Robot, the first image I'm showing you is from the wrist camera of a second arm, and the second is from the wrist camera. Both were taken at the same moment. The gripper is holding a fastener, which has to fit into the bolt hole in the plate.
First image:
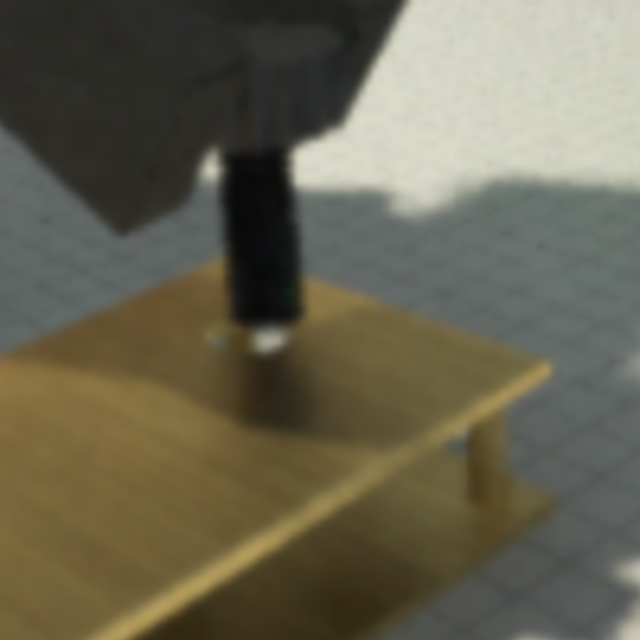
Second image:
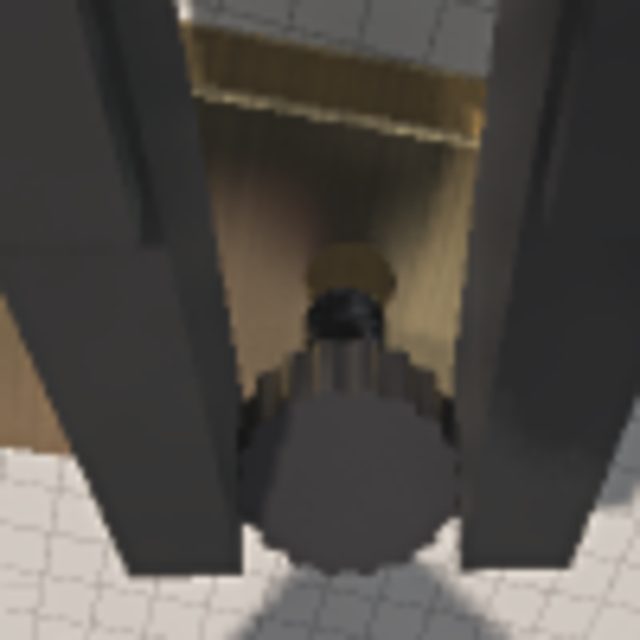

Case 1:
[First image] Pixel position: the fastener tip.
(267, 316)

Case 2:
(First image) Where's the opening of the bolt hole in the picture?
(249, 331)

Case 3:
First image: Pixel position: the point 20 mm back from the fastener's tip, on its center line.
(254, 156)

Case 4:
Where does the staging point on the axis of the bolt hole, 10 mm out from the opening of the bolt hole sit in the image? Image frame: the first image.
(243, 254)

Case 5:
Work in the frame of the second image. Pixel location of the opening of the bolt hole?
(350, 283)

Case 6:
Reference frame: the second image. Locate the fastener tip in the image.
(344, 321)

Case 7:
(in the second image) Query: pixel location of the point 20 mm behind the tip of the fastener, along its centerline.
(347, 413)

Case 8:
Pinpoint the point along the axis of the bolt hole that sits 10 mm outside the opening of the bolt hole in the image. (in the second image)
(349, 328)

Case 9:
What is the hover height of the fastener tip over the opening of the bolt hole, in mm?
3

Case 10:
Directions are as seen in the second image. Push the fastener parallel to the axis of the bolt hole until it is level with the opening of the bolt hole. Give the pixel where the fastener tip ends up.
(345, 308)

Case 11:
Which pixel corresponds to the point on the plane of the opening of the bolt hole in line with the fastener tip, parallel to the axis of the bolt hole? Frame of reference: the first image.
(269, 339)

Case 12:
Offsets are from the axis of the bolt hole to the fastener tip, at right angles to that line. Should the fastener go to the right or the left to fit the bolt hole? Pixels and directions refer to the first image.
It should go to the left.

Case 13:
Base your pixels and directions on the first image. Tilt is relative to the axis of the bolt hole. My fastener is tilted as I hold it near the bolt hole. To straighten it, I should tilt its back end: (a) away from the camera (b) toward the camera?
b

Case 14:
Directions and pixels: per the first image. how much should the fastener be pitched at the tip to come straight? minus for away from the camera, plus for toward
-2°
